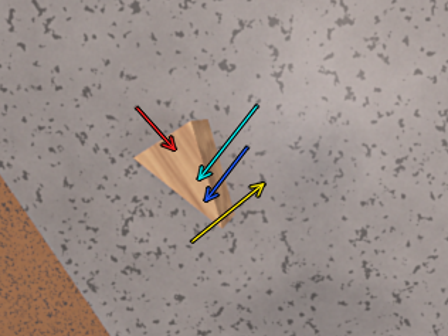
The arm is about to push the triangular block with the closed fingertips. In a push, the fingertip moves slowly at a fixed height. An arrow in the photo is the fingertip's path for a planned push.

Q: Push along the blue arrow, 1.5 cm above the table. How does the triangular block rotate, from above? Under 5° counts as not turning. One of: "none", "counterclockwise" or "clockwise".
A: clockwise
